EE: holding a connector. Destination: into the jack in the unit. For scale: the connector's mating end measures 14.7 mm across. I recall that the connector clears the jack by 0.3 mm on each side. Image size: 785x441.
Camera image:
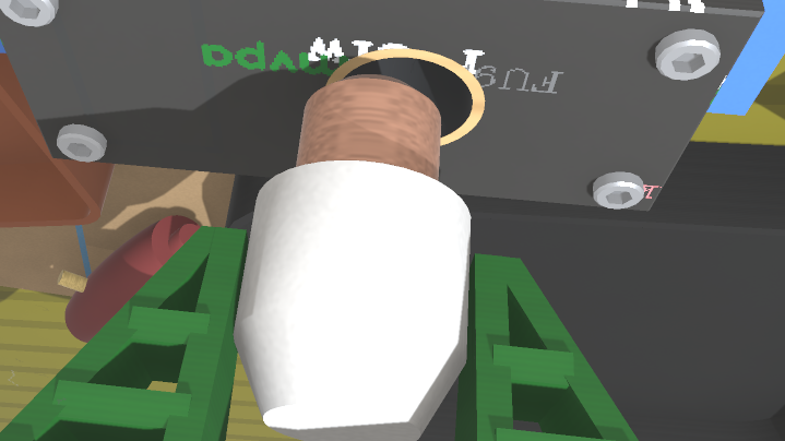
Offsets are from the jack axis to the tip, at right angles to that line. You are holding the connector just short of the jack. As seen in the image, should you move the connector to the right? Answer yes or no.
Yes
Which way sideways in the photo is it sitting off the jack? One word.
left
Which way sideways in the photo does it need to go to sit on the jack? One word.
right
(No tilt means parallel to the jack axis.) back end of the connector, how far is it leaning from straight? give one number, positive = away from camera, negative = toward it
+3.3°
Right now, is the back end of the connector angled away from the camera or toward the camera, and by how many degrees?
Away from the camera, 3.3 degrees
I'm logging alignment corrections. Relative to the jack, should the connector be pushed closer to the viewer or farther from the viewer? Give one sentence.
It should be pushed farther from the viewer.
